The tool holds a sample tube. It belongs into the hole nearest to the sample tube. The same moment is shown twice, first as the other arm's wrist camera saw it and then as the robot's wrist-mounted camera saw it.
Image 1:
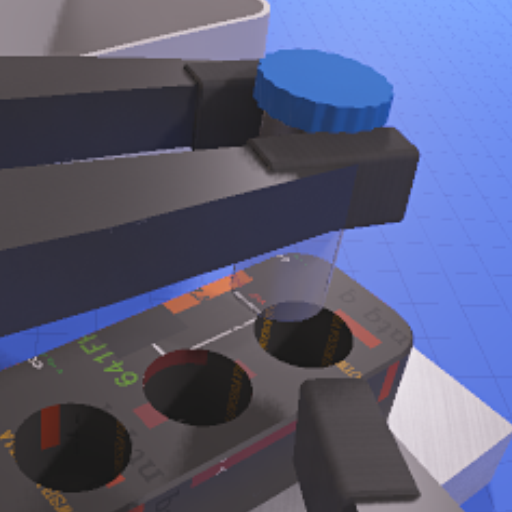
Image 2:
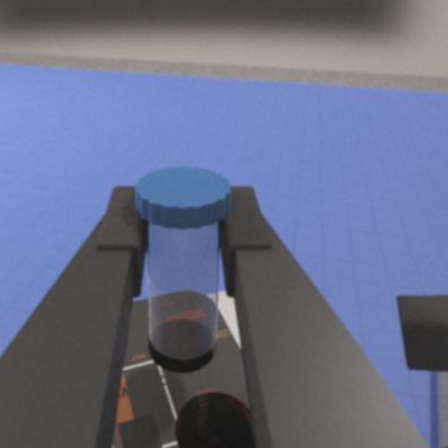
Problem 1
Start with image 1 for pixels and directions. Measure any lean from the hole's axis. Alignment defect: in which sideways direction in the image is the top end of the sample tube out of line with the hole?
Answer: Right
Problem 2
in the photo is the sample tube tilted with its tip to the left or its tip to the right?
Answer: left
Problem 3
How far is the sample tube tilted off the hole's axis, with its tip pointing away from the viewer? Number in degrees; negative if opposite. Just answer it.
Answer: -1
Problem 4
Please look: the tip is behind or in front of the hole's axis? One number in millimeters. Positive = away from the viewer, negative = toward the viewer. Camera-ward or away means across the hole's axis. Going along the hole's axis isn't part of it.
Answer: -5.6
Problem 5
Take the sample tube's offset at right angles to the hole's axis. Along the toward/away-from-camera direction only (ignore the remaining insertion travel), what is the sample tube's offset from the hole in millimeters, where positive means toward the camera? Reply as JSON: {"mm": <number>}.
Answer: {"mm": 5.6}
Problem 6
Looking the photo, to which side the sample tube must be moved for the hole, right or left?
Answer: Right
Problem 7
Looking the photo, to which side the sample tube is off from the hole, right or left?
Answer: Left
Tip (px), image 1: x=277, y=293
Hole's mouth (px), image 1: x=303, y=333
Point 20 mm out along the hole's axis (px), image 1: x=319, y=263
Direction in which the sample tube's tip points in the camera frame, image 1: [-0.09, 0.78, 0.61]
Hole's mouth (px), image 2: x=182, y=344
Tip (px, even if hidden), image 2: x=183, y=335
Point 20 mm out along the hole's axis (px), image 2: x=182, y=298
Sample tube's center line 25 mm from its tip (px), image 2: x=183, y=267
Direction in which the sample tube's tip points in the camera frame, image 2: [0.00, 0.94, 0.35]
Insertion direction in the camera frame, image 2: [0.00, 0.92, 0.39]
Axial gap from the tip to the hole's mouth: 13.8 mm
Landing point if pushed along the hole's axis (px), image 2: x=183, y=367
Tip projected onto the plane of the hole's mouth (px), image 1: x=267, y=341
